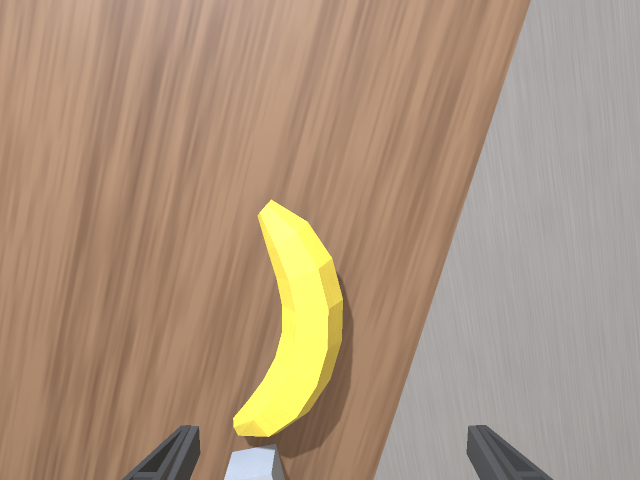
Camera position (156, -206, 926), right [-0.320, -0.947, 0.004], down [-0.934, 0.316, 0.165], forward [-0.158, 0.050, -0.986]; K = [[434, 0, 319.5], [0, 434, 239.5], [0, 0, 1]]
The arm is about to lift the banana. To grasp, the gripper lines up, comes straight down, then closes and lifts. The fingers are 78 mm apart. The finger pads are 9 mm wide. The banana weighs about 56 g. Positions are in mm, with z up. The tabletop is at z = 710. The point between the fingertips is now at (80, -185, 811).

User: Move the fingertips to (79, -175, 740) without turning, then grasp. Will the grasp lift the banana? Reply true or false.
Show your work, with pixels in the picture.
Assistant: Open fingertips: (223, 351) and (394, 351)
Their height above the table: 30 mm
Way in: clear.
Between the pads: nothing. They close 4 mm short of it.
Answer: false

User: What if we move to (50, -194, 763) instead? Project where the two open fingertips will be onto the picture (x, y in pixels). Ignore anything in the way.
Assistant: (278, 423) and (467, 422)

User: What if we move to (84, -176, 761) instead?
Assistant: (208, 360) and (401, 360)

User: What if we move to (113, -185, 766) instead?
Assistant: (199, 291) and (403, 291)

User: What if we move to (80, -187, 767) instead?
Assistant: (237, 367) and (435, 367)

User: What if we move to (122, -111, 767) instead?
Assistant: (12, 330) and (215, 330)
